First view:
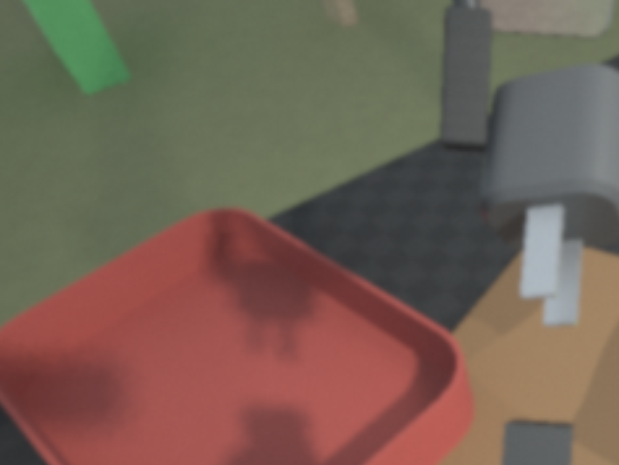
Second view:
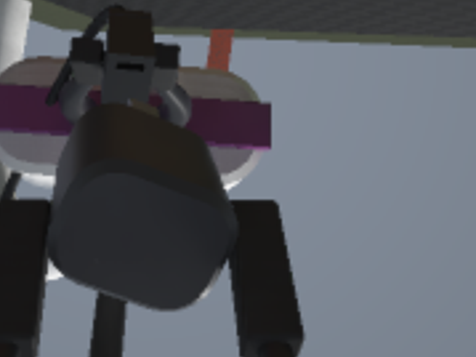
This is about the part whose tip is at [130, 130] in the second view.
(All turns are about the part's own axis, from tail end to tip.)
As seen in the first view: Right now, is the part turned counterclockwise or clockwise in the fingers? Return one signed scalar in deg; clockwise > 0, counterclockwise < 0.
-23.4

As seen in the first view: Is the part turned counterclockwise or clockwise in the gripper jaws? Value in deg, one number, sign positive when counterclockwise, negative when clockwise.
23.4

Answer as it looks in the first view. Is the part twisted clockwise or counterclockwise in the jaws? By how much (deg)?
23.4 degrees counterclockwise
